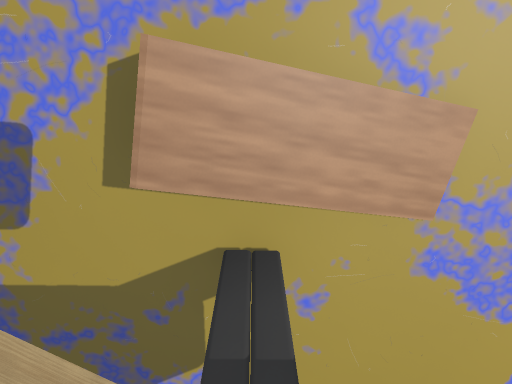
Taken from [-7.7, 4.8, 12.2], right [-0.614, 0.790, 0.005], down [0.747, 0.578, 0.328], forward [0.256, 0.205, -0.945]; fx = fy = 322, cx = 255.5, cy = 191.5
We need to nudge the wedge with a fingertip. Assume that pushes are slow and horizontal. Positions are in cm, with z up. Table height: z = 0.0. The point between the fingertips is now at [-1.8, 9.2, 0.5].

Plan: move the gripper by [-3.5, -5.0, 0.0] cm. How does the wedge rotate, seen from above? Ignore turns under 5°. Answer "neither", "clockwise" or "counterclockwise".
clockwise

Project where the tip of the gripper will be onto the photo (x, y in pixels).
[200, 123]

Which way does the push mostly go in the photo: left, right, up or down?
up

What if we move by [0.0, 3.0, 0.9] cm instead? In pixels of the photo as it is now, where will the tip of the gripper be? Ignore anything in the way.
[308, 313]
